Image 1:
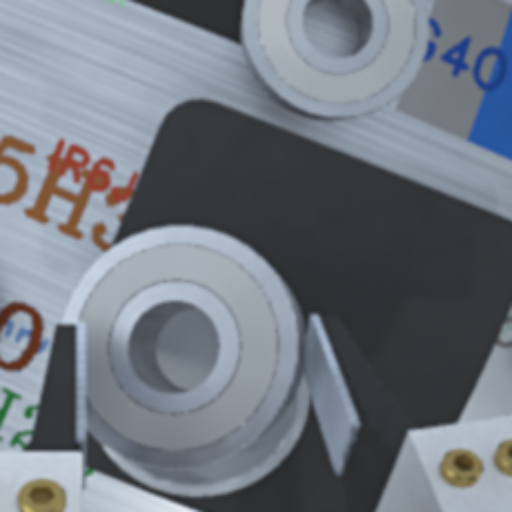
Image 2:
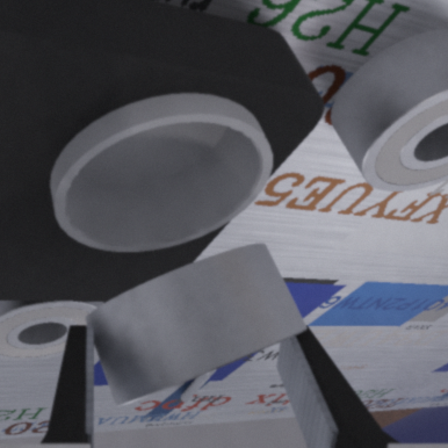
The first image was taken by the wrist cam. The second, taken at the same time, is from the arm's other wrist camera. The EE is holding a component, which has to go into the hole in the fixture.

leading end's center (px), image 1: (196, 349)
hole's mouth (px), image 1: (197, 397)
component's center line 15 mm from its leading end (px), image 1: (178, 347)
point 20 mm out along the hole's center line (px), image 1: (193, 430)
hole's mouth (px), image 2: (164, 191)
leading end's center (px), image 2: (175, 283)
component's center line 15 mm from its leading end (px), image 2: (203, 348)
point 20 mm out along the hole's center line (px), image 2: (189, 270)
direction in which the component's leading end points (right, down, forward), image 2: [-0.35, -0.86, 0.37]
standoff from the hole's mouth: 14.8 mm
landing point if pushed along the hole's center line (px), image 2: (159, 229)
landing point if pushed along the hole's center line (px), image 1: (199, 331)
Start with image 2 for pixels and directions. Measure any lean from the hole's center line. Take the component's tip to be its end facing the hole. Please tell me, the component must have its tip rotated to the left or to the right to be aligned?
To the right.
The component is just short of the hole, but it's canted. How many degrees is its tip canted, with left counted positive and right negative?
+6°
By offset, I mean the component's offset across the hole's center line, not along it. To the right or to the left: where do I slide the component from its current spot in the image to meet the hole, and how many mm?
To the right, 3.8 mm
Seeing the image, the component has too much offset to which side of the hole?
The left
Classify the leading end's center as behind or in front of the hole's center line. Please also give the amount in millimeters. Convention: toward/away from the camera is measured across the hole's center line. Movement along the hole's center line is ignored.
behind, 15.1 mm
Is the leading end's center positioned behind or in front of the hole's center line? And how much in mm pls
behind, 15.1 mm
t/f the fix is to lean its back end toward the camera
true
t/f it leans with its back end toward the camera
false
